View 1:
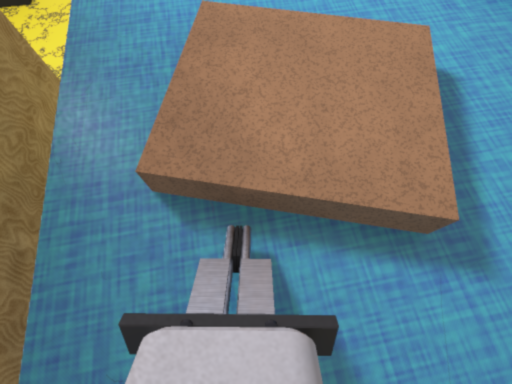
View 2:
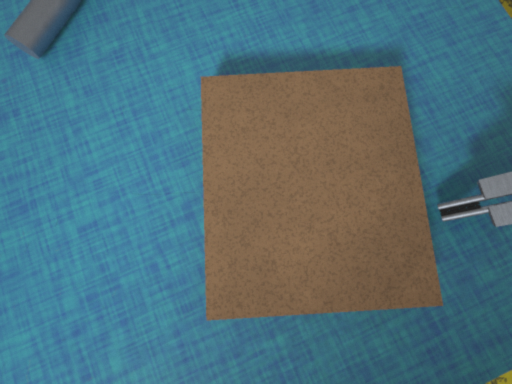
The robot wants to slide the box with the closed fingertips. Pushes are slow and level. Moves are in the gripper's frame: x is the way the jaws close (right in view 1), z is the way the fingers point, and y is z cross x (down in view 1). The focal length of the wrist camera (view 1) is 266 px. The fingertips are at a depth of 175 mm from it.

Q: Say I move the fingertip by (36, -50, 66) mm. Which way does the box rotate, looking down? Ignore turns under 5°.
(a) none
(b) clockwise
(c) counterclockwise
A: a
